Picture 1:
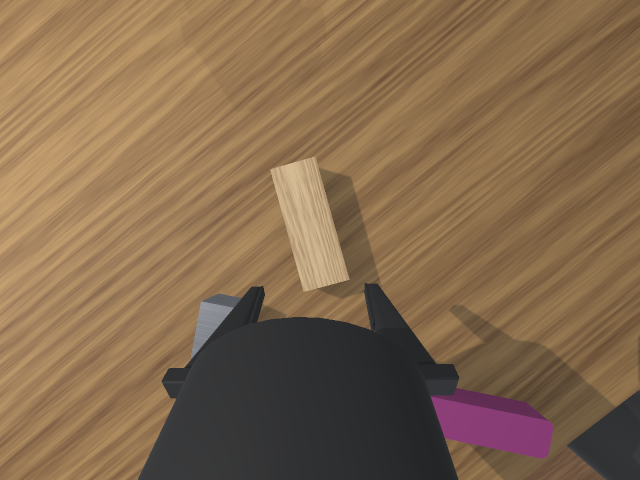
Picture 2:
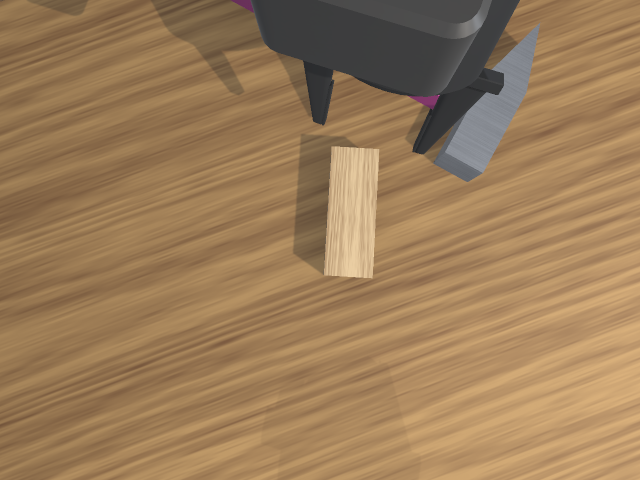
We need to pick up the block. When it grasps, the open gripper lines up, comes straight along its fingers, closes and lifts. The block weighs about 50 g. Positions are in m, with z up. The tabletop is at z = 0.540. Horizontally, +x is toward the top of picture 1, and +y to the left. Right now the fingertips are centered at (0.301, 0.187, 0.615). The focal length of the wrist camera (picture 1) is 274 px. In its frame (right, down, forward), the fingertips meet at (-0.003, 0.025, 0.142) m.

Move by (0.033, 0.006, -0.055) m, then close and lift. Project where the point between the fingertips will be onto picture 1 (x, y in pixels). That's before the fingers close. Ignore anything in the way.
(310, 229)

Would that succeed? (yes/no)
yes

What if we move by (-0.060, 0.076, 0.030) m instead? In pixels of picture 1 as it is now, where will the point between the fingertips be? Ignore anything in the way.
(128, 443)

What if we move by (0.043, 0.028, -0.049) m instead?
(278, 215)

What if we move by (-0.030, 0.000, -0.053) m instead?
(318, 318)

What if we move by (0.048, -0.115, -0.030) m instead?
(505, 203)

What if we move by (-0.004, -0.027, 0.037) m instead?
(377, 316)

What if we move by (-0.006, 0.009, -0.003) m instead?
(298, 299)

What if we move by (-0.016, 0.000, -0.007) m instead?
(314, 317)
